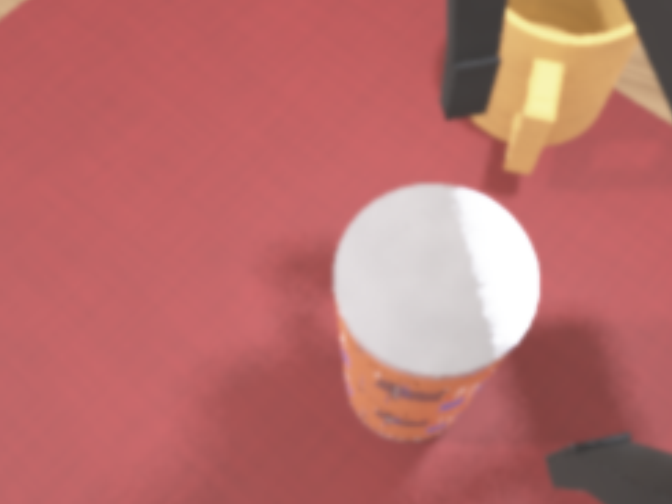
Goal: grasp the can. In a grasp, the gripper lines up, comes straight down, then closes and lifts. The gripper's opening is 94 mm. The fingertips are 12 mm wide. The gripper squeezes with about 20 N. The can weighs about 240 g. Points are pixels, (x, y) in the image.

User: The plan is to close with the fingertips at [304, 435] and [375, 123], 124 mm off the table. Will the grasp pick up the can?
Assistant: No.
